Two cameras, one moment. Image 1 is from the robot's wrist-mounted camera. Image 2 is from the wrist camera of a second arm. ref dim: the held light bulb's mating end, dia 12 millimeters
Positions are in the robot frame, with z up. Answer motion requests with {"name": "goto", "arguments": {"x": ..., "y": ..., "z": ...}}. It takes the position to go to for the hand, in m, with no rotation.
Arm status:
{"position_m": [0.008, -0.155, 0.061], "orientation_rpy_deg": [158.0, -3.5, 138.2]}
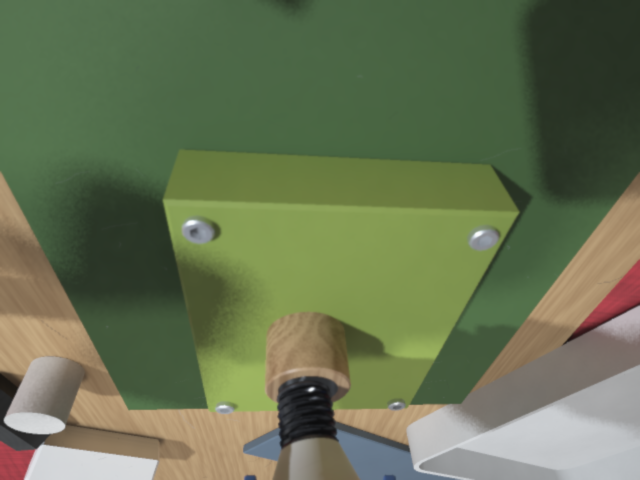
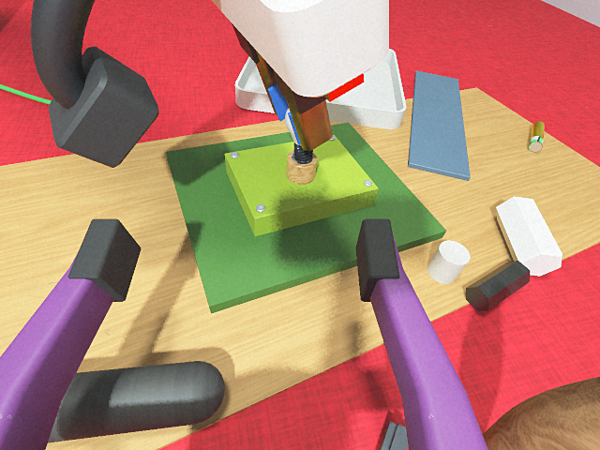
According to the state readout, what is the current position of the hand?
[0.008, -0.155, 0.061]
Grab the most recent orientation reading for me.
[158.0, -3.5, 138.2]
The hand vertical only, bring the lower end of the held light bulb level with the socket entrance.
{"name": "goto", "arguments": {"x": 0.008, "y": -0.155, "z": 0.060}}
